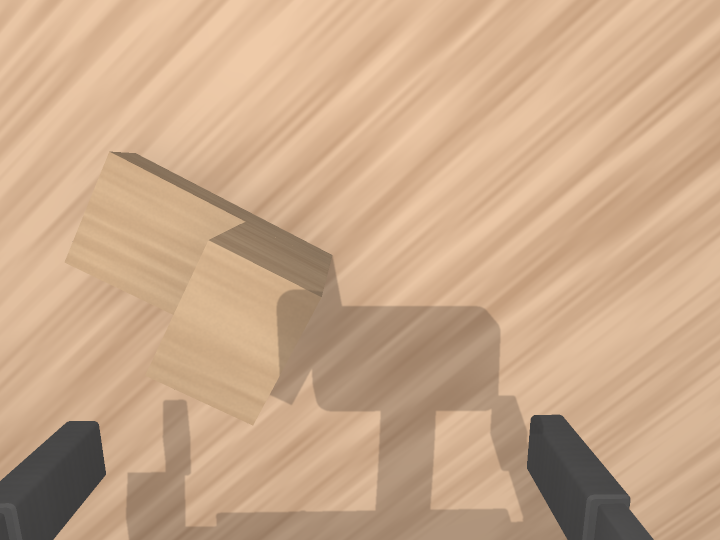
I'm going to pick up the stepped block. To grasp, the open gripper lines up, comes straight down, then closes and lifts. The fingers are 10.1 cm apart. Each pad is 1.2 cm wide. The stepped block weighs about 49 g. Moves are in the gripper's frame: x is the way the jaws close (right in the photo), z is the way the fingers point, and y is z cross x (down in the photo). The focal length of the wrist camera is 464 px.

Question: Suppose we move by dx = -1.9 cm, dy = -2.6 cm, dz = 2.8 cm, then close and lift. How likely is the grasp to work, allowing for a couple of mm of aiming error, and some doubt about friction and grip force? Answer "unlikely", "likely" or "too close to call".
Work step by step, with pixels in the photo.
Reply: Open fingertips: [75, 308] and [430, 303]
Their height above the table: 2.9 cm
Way in: clear.
The fingers overlap it by 2.4 cm from their tips.
Width at the pads: 3.9 cm
Once gripped, the pads press on it about 10° from head-on.
Weight: about 49 g
Center of mass: [224, 281], 1.2 cm horizontally from the middle of where it's gripped
The pads can hold that.
Answer: likely

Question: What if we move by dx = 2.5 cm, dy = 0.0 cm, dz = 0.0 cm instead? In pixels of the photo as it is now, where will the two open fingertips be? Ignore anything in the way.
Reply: [209, 446] and [632, 441]

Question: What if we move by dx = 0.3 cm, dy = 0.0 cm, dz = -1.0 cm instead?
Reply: [93, 474] and [557, 468]

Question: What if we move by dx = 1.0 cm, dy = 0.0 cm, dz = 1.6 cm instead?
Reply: [173, 412] and [544, 407]
